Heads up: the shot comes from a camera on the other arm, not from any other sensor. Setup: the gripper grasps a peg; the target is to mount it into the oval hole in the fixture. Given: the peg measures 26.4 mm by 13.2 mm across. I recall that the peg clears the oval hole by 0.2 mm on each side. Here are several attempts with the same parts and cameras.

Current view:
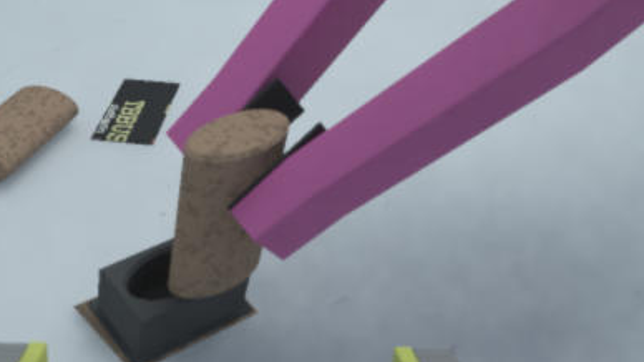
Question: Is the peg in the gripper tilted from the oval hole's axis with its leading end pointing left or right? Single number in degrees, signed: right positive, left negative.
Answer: 1
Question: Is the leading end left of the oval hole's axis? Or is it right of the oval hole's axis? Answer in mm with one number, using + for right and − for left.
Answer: 9.6
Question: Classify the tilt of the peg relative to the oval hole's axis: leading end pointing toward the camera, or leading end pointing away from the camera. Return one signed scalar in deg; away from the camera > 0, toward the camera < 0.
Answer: 0
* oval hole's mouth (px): (175, 269)
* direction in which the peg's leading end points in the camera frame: [-0.11, 0.66, 0.74]
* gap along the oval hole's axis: 0.3 mm

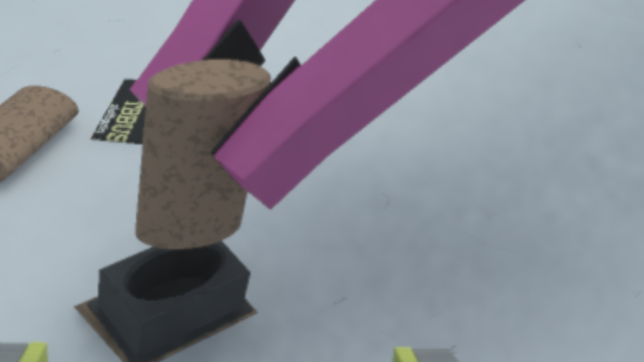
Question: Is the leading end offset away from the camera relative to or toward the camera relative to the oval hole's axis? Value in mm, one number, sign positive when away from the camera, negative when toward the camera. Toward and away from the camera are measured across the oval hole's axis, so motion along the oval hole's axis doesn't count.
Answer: 2.7
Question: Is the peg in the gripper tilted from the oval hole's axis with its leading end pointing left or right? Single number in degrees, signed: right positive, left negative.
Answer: 0
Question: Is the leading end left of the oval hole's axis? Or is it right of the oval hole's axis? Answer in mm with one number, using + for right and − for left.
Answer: 1.7
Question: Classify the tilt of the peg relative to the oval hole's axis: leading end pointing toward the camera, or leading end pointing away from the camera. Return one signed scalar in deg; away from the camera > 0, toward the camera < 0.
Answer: 0
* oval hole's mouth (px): (175, 269)
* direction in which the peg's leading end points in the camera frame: [-0.12, 0.66, 0.74]
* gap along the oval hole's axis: 11.8 mm

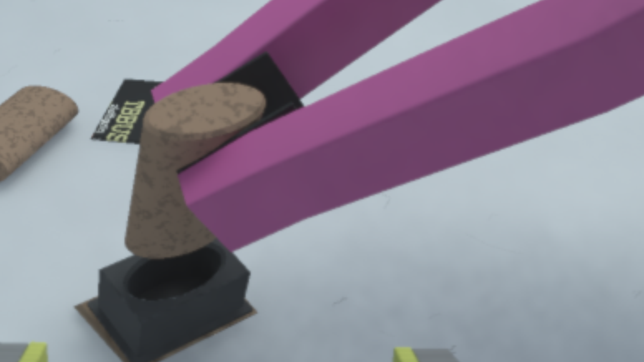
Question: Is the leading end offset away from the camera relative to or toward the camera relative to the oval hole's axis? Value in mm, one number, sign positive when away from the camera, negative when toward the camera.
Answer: 1.6
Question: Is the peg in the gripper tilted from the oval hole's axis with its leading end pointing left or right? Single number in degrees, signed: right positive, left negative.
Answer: -3
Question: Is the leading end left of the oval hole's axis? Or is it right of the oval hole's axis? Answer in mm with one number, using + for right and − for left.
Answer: -1.2
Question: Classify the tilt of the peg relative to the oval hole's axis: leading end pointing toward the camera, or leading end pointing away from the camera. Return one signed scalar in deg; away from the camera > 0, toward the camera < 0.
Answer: 10
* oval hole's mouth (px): (175, 269)
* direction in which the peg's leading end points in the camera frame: [-0.16, 0.51, 0.84]
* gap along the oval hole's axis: 11.4 mm

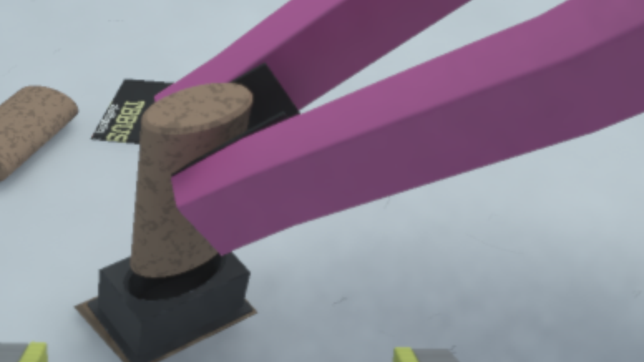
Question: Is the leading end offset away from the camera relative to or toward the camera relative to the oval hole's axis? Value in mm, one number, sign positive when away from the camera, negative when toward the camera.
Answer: 0.1
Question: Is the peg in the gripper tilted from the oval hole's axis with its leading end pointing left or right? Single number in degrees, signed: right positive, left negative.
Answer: 0
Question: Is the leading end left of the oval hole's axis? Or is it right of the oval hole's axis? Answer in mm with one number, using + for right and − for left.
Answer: 0.1
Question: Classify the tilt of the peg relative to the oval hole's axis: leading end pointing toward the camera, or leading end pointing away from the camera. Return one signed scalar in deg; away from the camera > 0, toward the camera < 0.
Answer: 0
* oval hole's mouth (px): (175, 269)
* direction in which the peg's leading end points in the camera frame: [-0.11, 0.66, 0.74]
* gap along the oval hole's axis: 6.4 mm

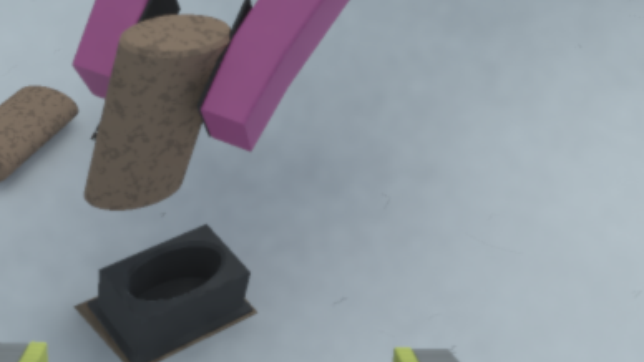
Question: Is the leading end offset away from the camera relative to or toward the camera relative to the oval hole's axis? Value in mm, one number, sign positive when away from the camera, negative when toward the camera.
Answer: 5.2
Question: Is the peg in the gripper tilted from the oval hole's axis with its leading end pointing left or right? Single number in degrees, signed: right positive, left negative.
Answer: -8
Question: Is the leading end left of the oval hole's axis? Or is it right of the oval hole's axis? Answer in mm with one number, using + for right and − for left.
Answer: -12.1
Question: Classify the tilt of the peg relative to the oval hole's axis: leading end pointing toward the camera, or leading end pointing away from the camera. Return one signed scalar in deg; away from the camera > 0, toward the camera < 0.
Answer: 0
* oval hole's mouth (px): (175, 269)
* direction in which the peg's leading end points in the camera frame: [-0.25, 0.64, 0.73]
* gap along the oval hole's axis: 20.6 mm

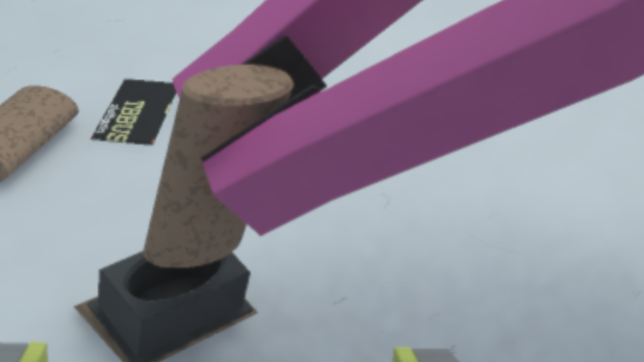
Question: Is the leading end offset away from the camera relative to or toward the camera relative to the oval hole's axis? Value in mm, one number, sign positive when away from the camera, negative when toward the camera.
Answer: -5.3
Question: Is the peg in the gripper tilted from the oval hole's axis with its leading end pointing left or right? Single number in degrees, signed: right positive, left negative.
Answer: -5
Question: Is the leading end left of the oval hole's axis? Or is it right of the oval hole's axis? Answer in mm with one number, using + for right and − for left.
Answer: 3.2
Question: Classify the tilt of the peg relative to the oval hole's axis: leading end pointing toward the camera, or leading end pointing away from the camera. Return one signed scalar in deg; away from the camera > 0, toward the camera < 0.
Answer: -6
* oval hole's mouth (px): (175, 269)
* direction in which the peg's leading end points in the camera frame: [-0.22, 0.72, 0.66]
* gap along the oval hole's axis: 14.6 mm

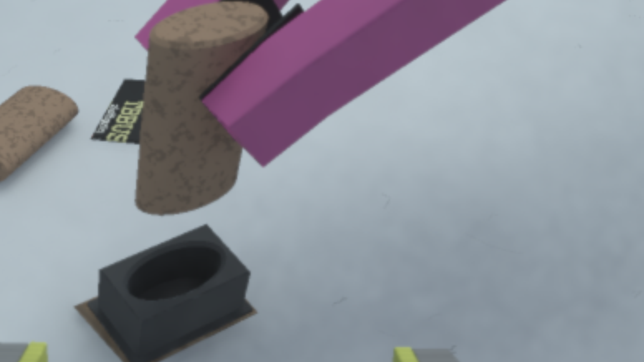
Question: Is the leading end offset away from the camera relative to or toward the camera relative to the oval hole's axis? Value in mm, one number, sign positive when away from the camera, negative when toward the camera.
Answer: 0.0
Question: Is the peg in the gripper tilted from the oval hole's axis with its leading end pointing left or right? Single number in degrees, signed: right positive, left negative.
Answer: 0
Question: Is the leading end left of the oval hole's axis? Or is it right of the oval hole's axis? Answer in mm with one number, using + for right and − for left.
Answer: 0.0
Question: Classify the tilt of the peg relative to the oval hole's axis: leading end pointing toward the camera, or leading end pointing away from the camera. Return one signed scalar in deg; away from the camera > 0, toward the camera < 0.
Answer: 0
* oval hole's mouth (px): (175, 269)
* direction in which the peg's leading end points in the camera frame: [-0.12, 0.66, 0.74]
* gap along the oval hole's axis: 26.7 mm

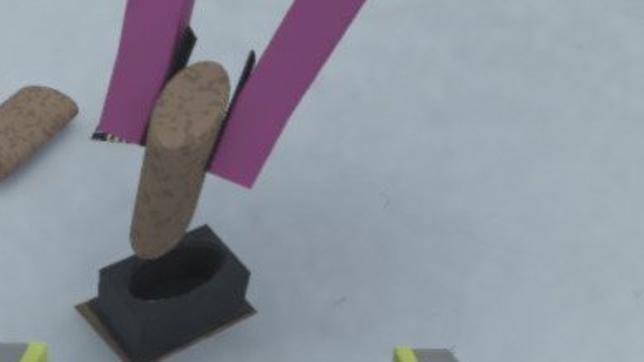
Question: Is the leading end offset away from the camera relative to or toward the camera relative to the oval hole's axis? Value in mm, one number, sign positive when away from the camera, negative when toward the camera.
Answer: 6.2
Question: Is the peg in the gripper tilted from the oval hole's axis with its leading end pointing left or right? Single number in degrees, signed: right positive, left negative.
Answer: -4
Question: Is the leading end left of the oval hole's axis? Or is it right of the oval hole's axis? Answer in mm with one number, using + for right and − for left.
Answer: -4.6
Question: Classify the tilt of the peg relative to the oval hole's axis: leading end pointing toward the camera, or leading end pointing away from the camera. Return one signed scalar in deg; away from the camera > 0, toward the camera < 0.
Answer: 14
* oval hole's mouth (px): (175, 269)
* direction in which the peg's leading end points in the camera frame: [-0.17, 0.45, 0.88]
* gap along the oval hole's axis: 11.5 mm
